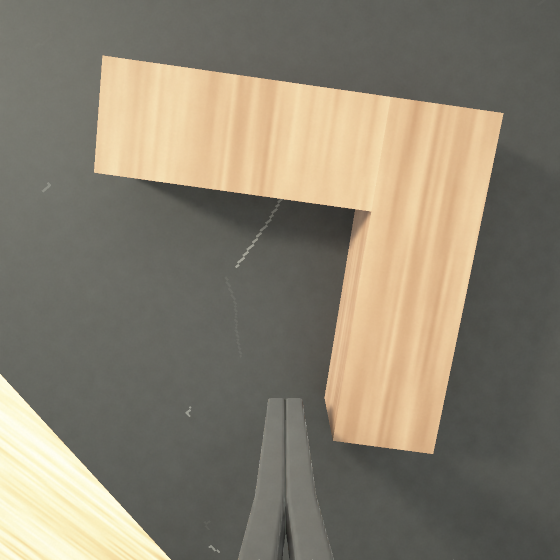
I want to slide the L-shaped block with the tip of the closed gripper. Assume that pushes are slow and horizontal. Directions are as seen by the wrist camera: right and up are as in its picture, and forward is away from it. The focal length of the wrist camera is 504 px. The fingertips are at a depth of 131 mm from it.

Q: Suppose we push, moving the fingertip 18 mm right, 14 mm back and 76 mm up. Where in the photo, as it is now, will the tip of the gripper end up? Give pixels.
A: [361, 110]

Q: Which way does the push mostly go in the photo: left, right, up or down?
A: up

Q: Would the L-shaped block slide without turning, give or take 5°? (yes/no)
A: yes

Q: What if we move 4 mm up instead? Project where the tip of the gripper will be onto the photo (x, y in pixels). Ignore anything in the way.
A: [285, 403]

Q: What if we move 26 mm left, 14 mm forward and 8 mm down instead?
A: [194, 435]

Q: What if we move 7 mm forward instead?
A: [285, 412]

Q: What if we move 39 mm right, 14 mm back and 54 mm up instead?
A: [454, 204]
